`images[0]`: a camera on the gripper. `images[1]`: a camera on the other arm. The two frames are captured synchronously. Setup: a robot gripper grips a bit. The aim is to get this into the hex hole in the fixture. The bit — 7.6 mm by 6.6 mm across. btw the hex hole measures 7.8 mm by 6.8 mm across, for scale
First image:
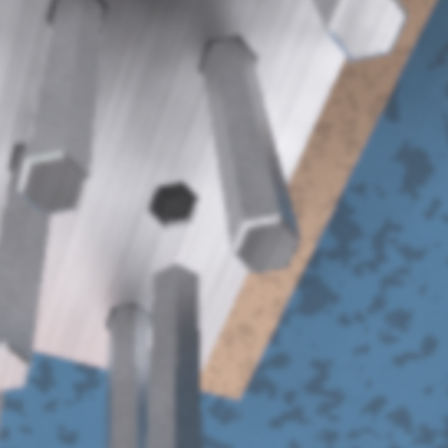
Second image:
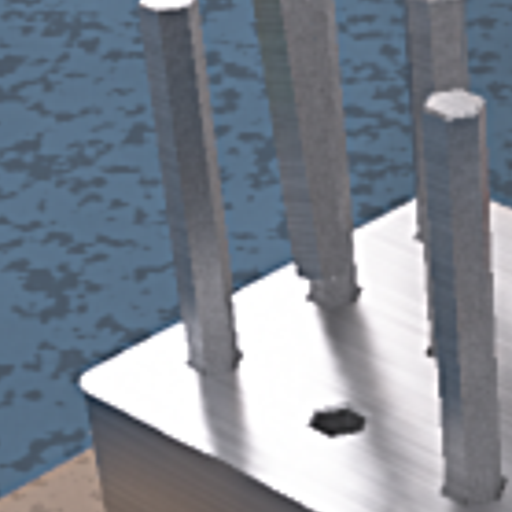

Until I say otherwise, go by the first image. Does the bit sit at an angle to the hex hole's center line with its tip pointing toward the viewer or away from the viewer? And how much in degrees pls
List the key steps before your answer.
If it were straight, the bit would be seen about 32° from end-on
It's seen about 37° from end-on
Its rear end leans 37 - 32 = 5° away from the viewer, so its tip points toward the viewer
Final answer: 5 degrees toward
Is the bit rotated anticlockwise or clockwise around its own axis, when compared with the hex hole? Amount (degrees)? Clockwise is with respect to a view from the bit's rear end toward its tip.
19 degrees anticlockwise
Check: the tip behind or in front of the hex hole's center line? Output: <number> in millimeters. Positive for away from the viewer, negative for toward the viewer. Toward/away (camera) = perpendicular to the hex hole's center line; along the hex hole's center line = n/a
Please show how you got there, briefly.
The first image: tip at (176, 282), hex hole at (174, 205)
The second image: tip at (321, 271), hex hole at (338, 419)
Let g be the gap along the axis, d the offset away from the first image's camera, and s the offset to the right in the first image
s ≈ -0.5 mm
In the first image it looks 11.1 mm out along the axis: 0.47 g + 0.88 d = 11.1
In the second image it looks 19.2 mm out along the axis: 0.84 g + 0.24 d - 0.5 s = 19.2
Solving: g = 22.4 mm, d = 0.7 mm
Final answer: 0.7
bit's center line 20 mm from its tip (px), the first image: (175, 373)
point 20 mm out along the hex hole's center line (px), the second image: (326, 291)
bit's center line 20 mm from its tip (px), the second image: (299, 126)
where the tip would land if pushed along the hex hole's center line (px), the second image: (335, 417)
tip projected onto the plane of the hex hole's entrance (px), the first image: (171, 209)
